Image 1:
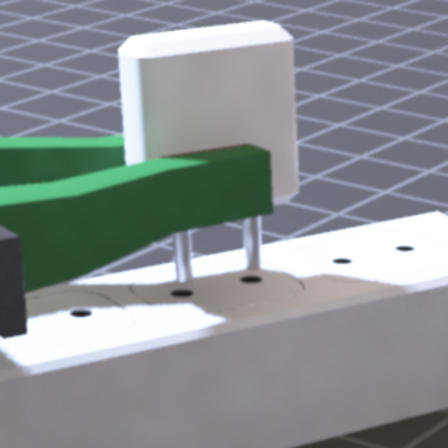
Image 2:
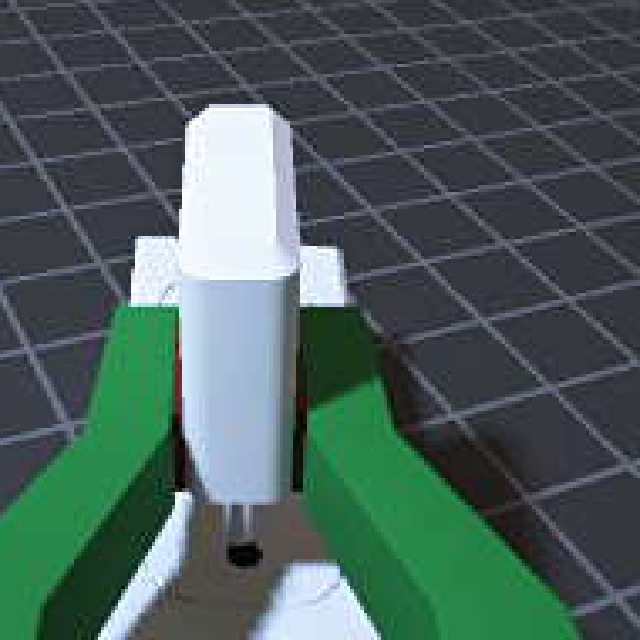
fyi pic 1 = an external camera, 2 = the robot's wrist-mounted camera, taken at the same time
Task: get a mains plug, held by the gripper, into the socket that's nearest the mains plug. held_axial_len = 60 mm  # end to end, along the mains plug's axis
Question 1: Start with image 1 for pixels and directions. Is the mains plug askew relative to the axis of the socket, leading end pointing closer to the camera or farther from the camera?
Closer
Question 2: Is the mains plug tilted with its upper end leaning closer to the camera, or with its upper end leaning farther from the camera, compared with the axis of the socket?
Farther
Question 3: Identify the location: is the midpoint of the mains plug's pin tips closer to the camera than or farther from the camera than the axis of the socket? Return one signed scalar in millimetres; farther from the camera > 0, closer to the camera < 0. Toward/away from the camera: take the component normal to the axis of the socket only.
+1
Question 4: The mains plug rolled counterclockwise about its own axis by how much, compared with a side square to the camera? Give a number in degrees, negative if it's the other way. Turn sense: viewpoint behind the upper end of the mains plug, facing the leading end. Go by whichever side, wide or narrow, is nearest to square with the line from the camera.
+26
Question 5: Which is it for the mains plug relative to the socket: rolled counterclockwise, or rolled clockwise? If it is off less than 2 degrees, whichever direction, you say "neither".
neither
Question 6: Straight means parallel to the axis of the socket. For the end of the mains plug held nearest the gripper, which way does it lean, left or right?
left
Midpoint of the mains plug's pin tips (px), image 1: (219, 274)
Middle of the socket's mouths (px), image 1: (216, 286)
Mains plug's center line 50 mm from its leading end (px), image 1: (208, 72)
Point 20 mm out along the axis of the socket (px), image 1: (215, 209)
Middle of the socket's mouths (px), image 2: (243, 508)
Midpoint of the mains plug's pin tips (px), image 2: (238, 492)
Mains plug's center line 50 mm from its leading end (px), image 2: (238, 232)
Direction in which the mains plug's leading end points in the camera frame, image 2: [0.00, 0.79, 0.62]
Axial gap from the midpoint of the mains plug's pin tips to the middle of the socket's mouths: 3 mm
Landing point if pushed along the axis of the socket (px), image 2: (237, 503)
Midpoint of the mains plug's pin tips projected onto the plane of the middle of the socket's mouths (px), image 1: (219, 284)
